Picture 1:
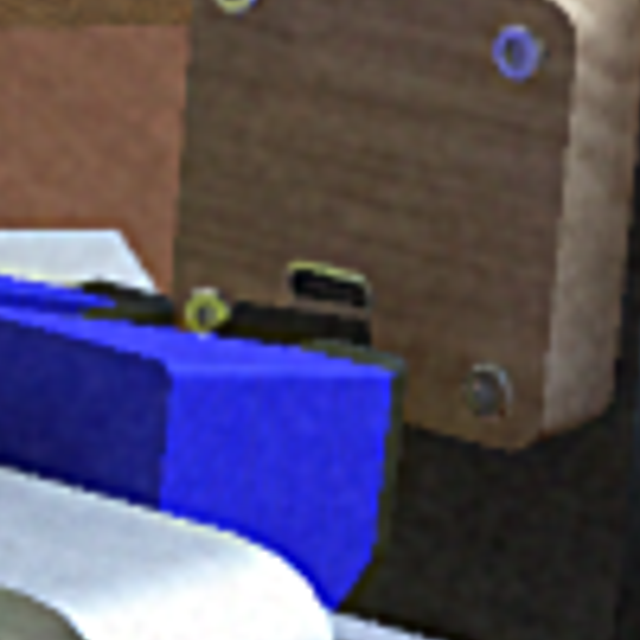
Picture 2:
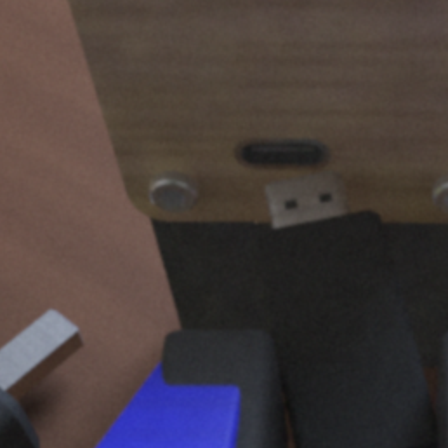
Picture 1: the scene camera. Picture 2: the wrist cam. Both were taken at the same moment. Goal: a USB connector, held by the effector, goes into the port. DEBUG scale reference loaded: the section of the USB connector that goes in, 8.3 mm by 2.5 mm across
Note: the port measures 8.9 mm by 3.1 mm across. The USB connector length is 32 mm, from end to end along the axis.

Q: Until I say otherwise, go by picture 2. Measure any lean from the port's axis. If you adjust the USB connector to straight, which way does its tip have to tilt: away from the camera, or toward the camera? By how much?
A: Away from the camera, 9 degrees
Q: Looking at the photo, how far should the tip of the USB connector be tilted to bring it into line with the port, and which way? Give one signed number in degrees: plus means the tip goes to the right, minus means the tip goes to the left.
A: 15°
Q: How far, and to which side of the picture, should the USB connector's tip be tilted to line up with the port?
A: 15° to the right
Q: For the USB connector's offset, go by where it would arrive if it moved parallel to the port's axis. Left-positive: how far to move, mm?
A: 2 mm
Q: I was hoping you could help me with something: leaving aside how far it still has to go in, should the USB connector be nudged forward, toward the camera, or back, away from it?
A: forward
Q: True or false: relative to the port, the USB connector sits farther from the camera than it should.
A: True
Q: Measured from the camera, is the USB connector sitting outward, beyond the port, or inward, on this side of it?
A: Outward
